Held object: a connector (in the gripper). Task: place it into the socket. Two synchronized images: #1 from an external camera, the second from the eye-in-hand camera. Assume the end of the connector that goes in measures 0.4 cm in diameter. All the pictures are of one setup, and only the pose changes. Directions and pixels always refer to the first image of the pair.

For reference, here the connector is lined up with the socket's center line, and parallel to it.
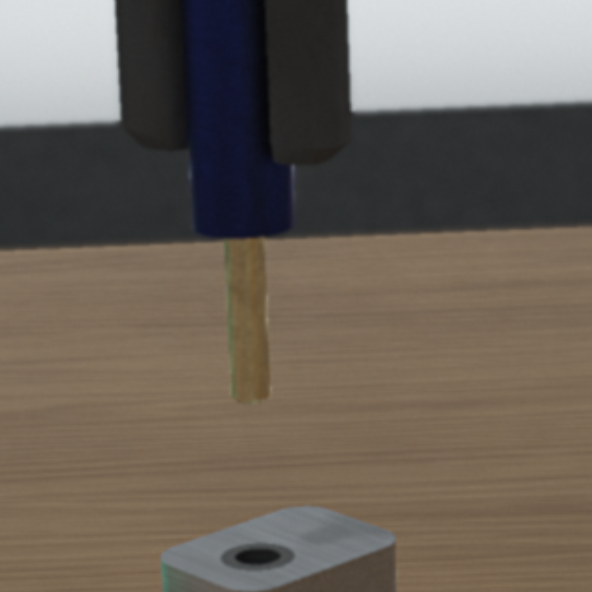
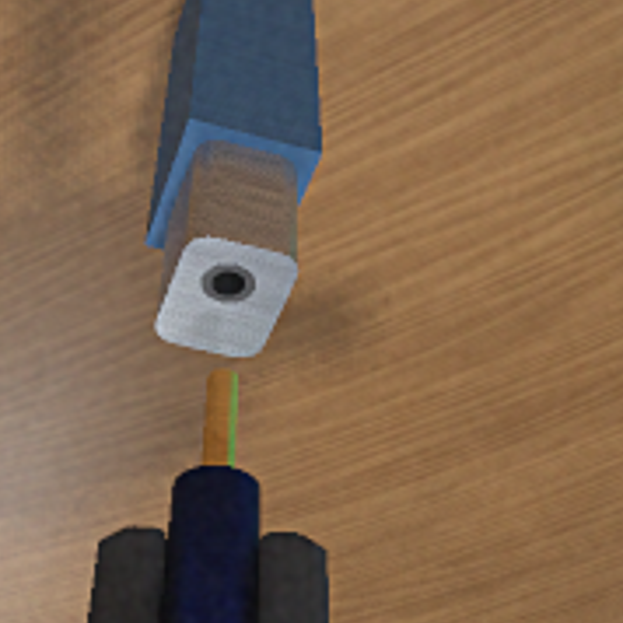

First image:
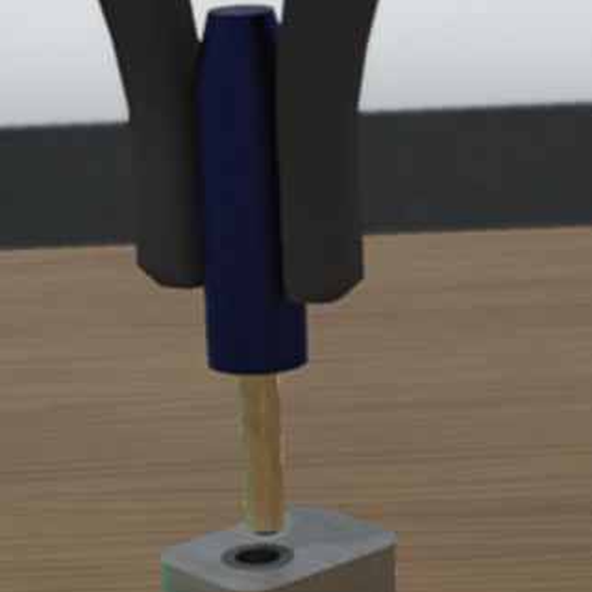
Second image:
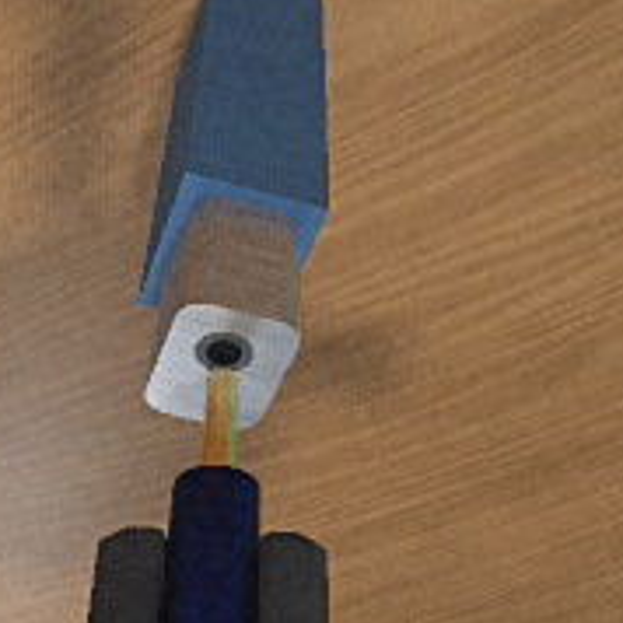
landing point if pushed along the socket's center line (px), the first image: (267, 550)
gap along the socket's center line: 2.1 mm
